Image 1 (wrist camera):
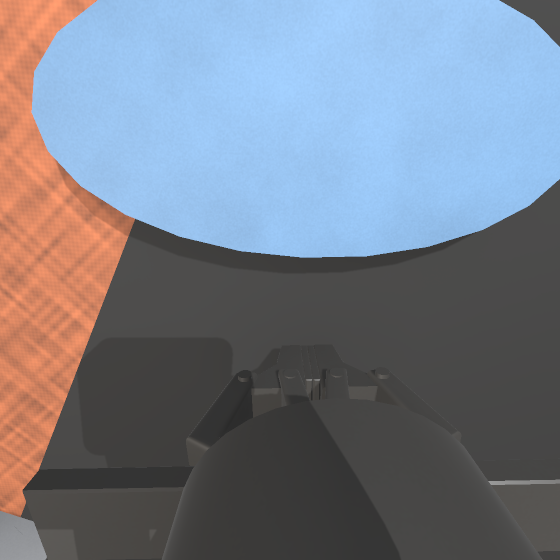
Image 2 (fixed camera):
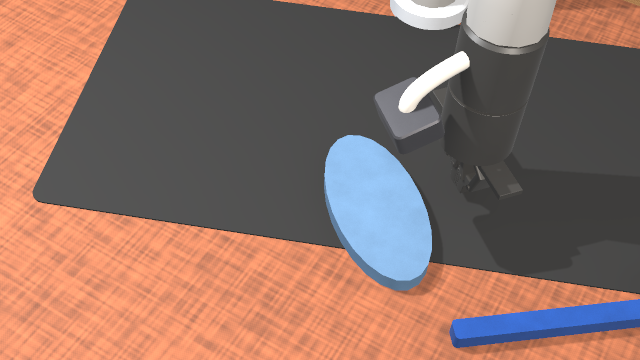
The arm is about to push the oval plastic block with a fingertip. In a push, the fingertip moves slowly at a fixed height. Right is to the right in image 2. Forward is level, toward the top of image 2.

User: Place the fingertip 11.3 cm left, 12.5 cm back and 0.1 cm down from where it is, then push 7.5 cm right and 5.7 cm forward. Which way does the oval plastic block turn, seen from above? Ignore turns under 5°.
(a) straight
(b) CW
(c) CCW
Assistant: c
